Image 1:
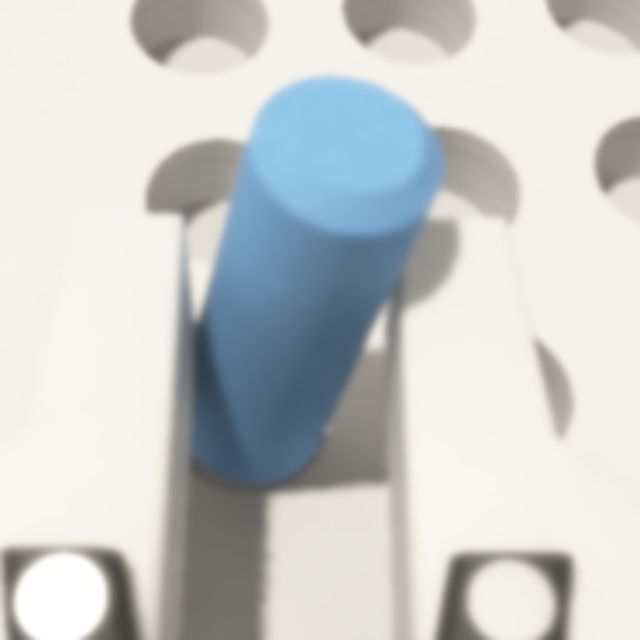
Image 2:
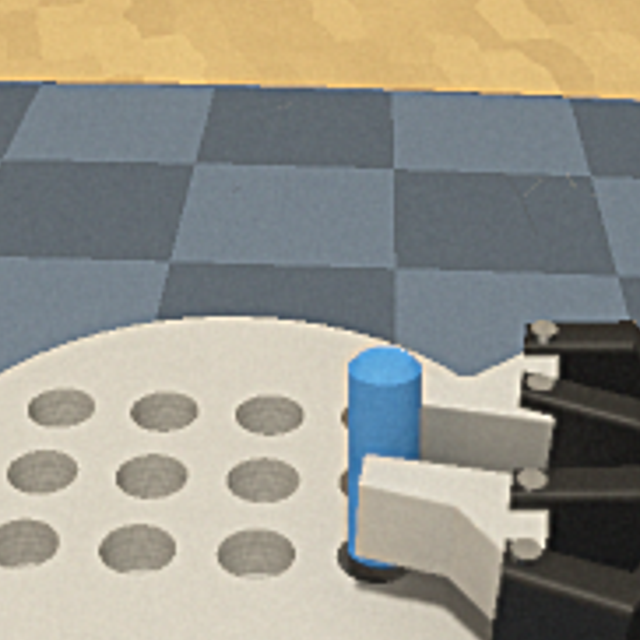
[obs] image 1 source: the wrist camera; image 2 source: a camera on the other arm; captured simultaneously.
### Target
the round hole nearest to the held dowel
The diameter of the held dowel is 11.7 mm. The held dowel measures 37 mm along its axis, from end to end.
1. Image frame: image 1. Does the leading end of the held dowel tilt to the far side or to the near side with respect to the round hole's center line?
near side

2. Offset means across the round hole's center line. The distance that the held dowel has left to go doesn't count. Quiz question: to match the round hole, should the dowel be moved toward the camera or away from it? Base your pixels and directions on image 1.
Away from it

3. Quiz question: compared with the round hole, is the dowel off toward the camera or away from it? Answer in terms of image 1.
Toward it

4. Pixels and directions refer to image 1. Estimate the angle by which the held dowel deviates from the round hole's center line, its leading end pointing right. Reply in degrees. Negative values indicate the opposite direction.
-6

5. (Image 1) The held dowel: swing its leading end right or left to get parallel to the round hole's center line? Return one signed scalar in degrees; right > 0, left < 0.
6

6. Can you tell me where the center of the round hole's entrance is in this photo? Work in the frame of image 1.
x=245, y=413

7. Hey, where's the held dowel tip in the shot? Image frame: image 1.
x=246, y=422

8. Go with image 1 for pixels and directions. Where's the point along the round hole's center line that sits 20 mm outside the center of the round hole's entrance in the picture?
x=261, y=288

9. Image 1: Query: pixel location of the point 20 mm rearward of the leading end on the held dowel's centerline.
x=296, y=289

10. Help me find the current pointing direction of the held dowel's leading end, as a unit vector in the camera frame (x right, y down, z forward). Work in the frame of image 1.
[-0.20, 0.58, 0.79]

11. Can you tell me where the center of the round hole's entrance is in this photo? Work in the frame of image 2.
x=375, y=557

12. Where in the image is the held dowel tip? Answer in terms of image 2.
x=382, y=554

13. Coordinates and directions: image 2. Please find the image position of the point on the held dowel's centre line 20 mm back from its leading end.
x=383, y=453

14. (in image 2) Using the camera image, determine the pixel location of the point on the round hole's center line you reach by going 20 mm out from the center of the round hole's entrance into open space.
x=380, y=463

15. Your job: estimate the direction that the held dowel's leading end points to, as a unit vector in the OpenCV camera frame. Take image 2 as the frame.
[0.00, 0.90, 0.43]

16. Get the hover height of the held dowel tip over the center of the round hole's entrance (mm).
0.6

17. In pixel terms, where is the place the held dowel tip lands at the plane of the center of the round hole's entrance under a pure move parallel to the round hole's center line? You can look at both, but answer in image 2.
x=382, y=557

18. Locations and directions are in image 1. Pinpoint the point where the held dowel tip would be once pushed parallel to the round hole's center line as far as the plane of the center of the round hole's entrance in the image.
x=246, y=426

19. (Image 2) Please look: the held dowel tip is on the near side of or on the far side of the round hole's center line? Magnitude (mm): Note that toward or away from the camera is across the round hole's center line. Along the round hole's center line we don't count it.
0.0 mm
